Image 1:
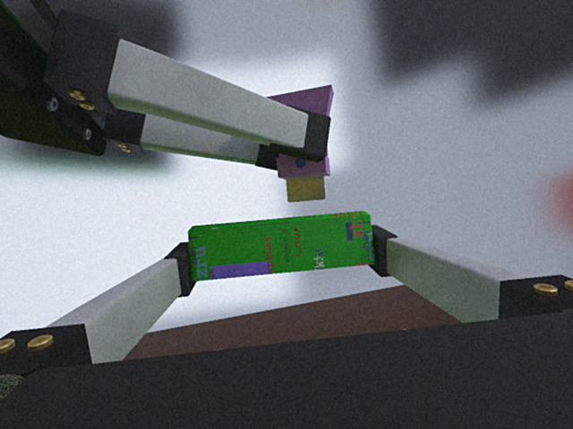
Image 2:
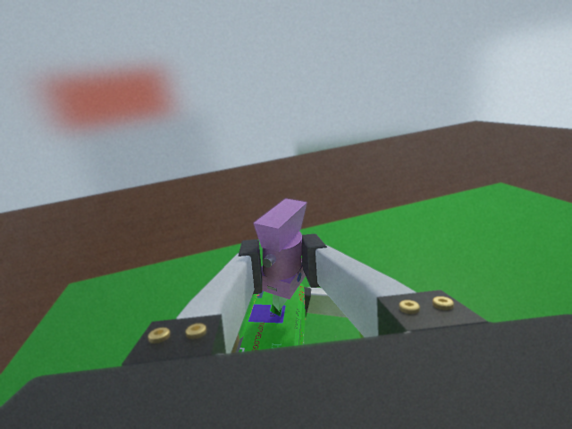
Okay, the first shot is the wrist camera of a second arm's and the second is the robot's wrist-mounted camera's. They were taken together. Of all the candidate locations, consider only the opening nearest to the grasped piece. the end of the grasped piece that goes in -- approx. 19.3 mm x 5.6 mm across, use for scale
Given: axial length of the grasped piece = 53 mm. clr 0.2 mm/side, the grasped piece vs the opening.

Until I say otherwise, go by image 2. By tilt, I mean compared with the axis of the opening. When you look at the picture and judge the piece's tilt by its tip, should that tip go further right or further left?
The tip should go further right.
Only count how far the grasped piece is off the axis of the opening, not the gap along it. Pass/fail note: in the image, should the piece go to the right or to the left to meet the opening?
To the left
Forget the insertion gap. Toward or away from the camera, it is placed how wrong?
Too much toward the camera
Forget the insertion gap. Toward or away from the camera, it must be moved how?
Away from the camera
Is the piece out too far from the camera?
No
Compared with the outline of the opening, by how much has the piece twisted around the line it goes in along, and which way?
Clockwise, 18.4°.
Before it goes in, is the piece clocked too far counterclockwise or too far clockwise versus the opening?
clockwise
